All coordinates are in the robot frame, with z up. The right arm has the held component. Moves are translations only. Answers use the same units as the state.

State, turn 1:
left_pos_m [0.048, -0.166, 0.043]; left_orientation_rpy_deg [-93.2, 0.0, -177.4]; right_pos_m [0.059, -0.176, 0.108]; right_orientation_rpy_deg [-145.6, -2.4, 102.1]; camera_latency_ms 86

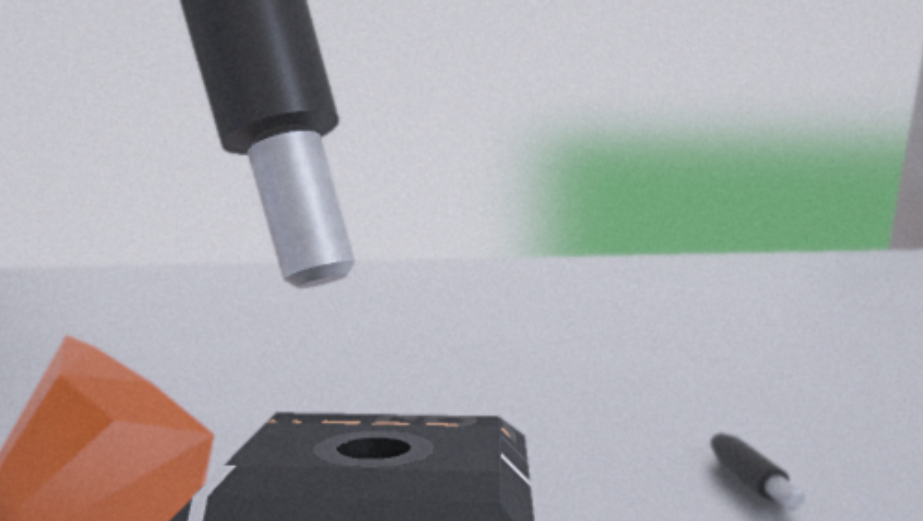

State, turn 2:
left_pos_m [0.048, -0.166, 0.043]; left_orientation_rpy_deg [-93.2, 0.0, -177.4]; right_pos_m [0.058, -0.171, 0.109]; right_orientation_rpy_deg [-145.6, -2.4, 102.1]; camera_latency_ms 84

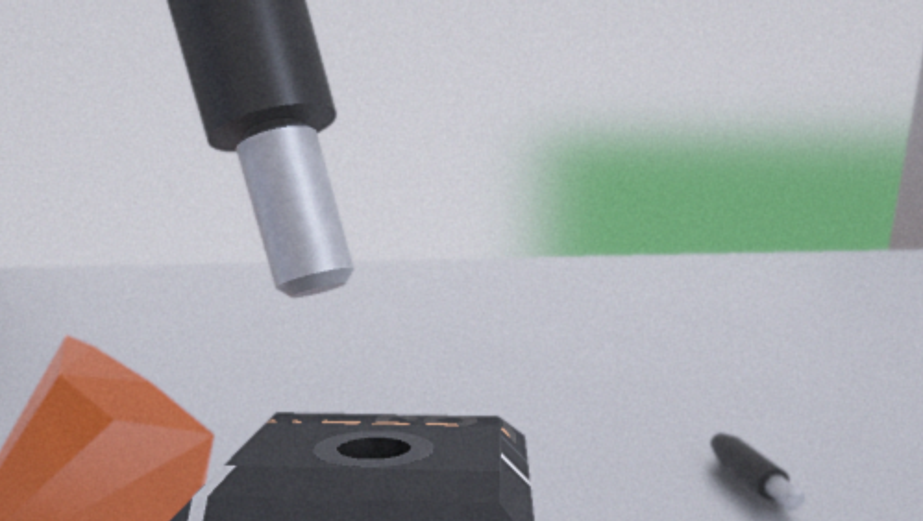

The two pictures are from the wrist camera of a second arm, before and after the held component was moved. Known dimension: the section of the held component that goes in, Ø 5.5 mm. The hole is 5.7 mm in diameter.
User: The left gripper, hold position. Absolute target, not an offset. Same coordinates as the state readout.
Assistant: [0.048, -0.166, 0.043]
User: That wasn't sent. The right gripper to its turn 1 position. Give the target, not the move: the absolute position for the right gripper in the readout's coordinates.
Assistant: [0.059, -0.176, 0.108]
